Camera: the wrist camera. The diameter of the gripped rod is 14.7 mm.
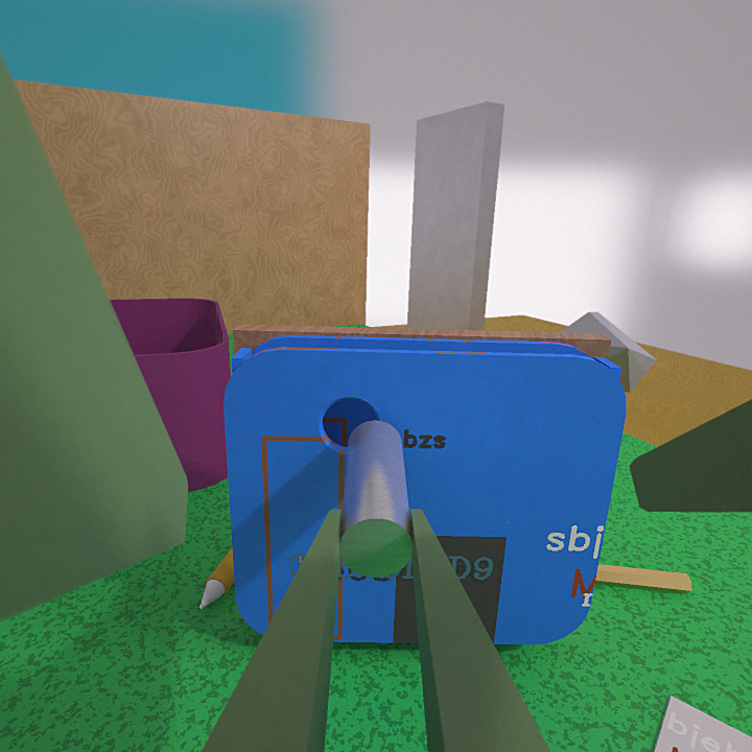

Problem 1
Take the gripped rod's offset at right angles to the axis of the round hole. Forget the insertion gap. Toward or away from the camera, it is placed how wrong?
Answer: Too far away from the camera

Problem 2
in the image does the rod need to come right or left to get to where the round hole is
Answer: left

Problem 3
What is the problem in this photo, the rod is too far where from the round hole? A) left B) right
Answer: B

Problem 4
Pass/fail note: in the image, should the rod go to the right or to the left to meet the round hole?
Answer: To the left

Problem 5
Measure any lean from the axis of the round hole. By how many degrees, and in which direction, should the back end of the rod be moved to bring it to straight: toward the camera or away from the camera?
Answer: 4.8°, toward the camera

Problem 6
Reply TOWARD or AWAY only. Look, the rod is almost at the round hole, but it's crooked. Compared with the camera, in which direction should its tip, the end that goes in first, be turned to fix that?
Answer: AWAY

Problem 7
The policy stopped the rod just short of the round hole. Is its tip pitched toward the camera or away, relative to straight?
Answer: Its tip is pitched toward the camera.
